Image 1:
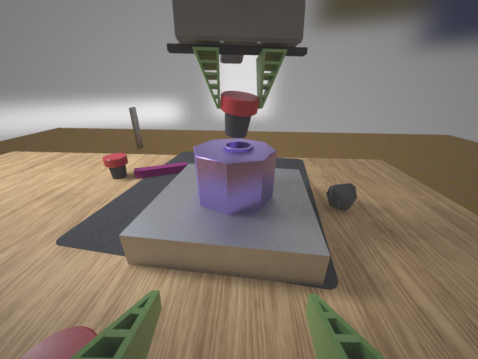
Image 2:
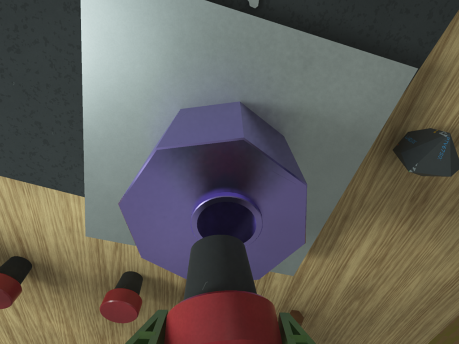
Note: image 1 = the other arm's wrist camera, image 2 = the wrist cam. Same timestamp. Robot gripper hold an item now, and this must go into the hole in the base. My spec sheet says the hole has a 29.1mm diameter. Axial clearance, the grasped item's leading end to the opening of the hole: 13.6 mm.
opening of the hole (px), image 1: [238, 144]
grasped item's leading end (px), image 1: [235, 133]
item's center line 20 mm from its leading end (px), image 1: [237, 116]
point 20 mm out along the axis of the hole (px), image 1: [238, 127]
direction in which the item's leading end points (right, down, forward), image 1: [-0.12, 0.81, 0.57]
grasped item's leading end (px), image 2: [218, 251]
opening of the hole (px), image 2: [226, 225]
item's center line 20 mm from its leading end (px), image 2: [220, 296]
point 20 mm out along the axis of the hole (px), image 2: [225, 258]
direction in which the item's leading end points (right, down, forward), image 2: [-0.08, -0.65, 0.76]
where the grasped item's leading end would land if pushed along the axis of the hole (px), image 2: [219, 229]
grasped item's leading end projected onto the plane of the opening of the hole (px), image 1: [235, 145]
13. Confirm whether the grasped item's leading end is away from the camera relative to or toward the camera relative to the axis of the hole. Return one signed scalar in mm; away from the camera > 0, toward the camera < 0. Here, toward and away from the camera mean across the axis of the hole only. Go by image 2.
2.9
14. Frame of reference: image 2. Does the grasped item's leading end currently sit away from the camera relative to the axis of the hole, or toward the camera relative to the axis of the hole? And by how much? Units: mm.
away, 2.9 mm
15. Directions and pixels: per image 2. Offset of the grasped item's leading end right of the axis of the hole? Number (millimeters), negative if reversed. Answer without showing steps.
-3.5
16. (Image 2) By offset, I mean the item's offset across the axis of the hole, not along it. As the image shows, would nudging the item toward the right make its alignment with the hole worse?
No
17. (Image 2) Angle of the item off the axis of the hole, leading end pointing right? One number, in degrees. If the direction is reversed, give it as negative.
-6
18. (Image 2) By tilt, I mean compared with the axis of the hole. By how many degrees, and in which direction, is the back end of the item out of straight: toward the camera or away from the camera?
10°, away from the camera
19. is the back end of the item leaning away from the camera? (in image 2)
yes
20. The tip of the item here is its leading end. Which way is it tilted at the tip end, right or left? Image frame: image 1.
left
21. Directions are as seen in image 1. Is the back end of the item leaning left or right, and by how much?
Right, 6°
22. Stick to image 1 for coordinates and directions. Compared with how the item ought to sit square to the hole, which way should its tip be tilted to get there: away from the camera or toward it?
Toward it
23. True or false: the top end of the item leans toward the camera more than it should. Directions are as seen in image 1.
True
